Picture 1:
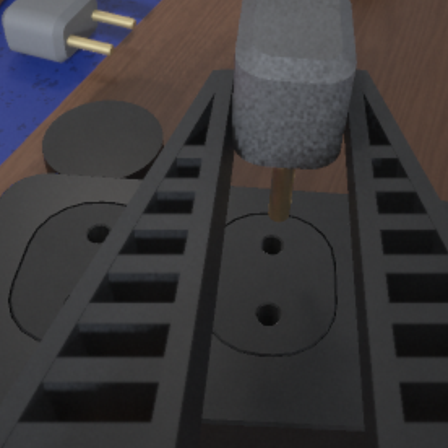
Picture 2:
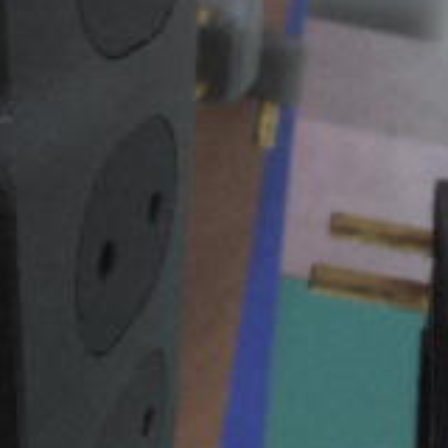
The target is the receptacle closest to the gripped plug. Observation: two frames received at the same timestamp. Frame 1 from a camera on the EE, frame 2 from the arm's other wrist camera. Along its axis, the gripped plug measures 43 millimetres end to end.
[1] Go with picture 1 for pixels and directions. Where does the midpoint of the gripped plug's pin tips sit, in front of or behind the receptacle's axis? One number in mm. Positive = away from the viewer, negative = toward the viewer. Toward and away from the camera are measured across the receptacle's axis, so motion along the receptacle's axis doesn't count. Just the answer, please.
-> 6.1

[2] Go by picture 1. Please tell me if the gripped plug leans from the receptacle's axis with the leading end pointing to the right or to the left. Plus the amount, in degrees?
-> 0°

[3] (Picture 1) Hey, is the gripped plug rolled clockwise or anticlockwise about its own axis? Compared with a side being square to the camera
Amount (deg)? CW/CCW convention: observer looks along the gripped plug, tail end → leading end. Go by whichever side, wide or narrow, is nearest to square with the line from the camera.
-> 3° anticlockwise

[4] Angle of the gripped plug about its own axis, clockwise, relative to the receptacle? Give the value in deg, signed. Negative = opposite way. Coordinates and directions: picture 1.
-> 0

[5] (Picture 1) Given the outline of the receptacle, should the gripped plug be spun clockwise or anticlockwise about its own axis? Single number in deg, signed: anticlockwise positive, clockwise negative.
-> 0
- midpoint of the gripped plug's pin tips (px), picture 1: (280, 181)
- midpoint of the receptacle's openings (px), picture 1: (270, 277)
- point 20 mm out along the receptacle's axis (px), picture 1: (276, 222)
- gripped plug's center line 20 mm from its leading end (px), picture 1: (287, 112)
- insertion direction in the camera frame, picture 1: [-0.10, 0.77, 0.62]
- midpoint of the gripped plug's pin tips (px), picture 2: (321, 248)
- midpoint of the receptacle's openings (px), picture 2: (133, 232)
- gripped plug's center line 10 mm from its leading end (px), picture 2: (385, 261)
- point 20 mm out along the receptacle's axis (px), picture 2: (270, 257)
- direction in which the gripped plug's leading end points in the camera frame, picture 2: [-0.98, -0.18, -0.04]
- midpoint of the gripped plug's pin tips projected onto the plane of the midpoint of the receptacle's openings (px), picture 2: (147, 216)
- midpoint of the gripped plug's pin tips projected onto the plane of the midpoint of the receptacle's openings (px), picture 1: (271, 256)
